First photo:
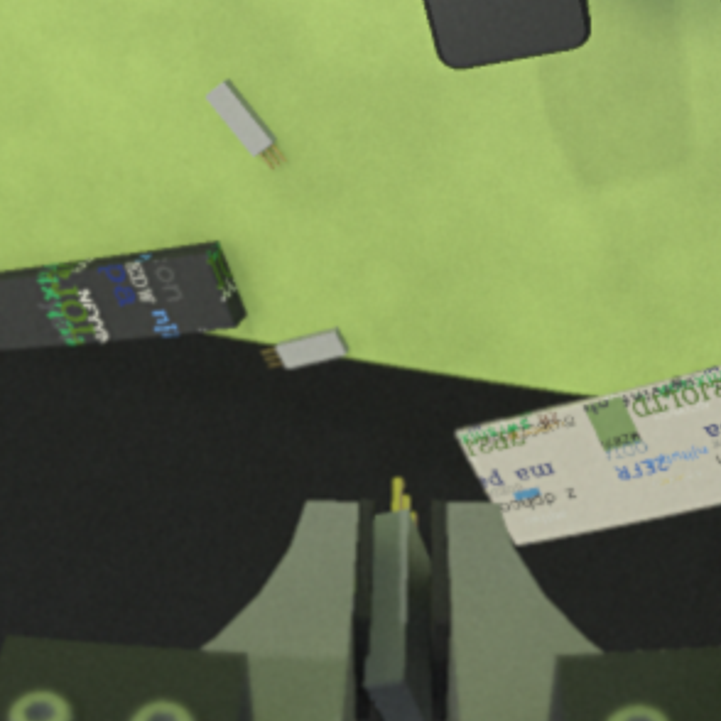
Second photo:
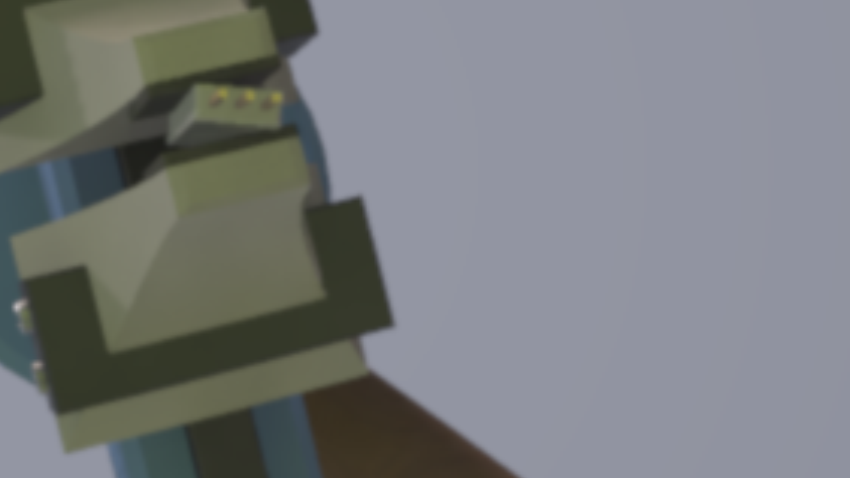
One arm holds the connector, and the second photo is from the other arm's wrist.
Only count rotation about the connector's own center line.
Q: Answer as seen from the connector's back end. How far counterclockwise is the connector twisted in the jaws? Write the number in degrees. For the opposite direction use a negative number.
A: 18
